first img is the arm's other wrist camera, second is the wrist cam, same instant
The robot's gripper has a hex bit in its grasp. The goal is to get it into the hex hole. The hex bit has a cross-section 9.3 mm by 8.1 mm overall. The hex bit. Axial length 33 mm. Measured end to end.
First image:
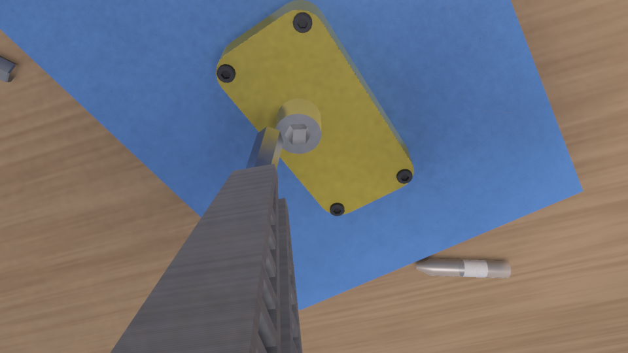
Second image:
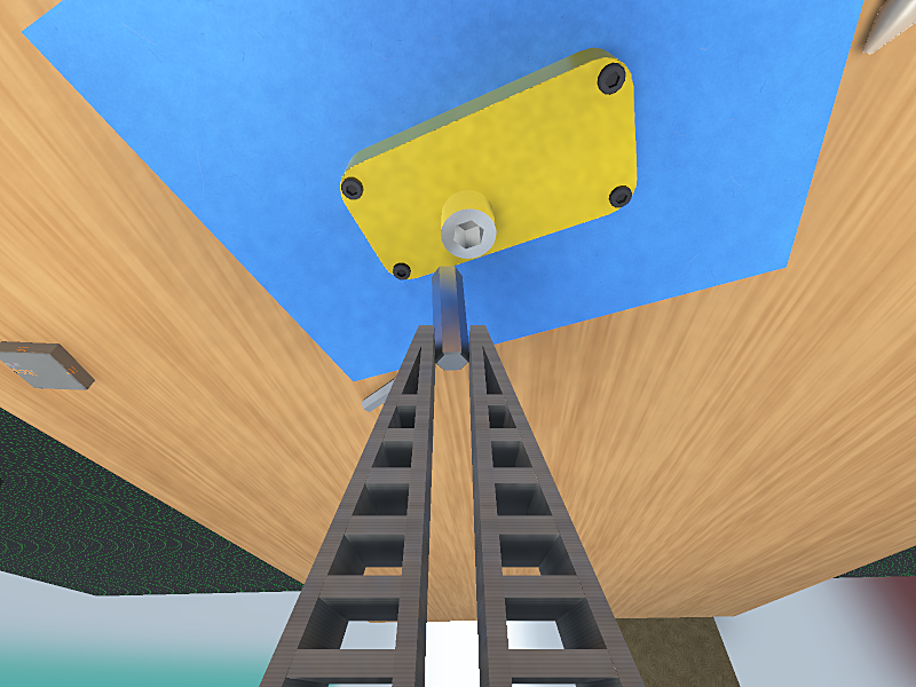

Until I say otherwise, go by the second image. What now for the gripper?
Swing the hex bit's back end 3 degrees left and 6 degrees toward the camera, pivoting on its tip. Twist it 22 degrees counterclockwise, as seen from its back end. Move the hex bit 0.69 cm right and 0.78 cm toward the camera. Then guide it straight in.
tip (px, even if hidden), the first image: (270, 136)
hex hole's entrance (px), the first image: (298, 134)
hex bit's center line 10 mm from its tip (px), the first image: (265, 154)
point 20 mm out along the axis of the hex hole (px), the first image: (296, 165)
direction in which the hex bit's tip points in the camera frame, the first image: [0.09, -0.64, 0.76]
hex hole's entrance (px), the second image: (468, 235)
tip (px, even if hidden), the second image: (446, 275)
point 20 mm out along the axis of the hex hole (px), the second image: (470, 273)
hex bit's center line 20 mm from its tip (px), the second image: (449, 325)
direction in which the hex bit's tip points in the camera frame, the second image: [-0.05, -0.80, 0.60]
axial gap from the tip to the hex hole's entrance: 0.98 cm
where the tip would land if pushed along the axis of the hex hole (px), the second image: (447, 257)
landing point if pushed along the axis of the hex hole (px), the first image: (272, 122)
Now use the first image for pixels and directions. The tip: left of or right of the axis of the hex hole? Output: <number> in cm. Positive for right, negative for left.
-0.96
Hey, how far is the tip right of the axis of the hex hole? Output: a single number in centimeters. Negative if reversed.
-0.96
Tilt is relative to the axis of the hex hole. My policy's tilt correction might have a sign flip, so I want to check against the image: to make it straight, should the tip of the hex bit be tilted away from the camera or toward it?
The tip should be tilted away from the camera.
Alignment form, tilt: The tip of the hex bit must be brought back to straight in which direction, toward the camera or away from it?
The tip must be brought back 5° away from the camera.
